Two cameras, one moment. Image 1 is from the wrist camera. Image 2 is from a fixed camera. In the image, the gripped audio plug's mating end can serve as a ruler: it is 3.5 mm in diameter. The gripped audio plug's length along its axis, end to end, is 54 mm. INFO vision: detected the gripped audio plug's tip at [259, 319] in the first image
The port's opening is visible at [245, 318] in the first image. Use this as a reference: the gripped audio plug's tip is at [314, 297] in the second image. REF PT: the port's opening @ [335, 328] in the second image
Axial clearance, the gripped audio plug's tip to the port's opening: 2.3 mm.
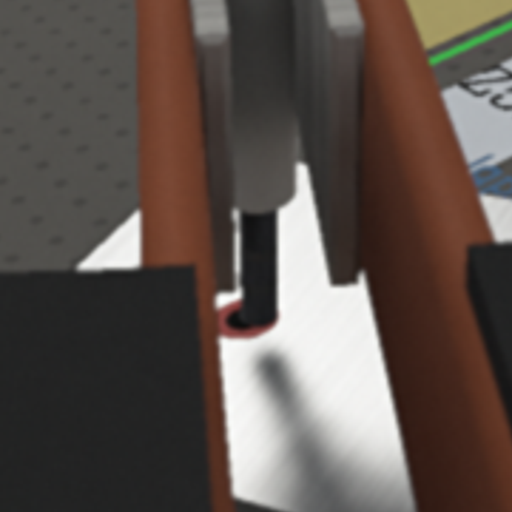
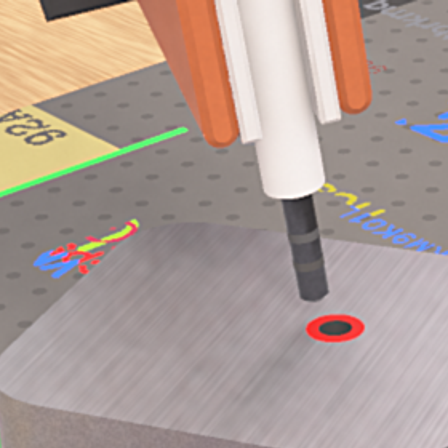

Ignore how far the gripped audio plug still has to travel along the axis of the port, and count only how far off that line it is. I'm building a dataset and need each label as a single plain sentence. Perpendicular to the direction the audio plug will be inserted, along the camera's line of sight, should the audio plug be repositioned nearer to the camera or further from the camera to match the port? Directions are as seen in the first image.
It should be repositioned further from the camera.

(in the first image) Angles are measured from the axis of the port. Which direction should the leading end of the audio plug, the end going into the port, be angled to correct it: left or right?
right

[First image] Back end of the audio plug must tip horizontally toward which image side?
Left

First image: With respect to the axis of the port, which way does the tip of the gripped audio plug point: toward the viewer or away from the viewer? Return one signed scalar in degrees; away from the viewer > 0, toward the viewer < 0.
1
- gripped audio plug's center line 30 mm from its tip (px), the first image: [253, 25]
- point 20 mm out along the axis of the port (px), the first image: [212, 137]
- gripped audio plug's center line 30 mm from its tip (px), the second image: [269, 46]
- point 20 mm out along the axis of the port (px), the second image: [329, 162]
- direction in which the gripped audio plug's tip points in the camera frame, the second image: [0.18, 0.83, 0.53]
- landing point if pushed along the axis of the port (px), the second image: [315, 315]
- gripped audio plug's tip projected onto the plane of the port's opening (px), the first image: [263, 339]

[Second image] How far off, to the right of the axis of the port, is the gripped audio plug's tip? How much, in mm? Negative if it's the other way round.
-2.1
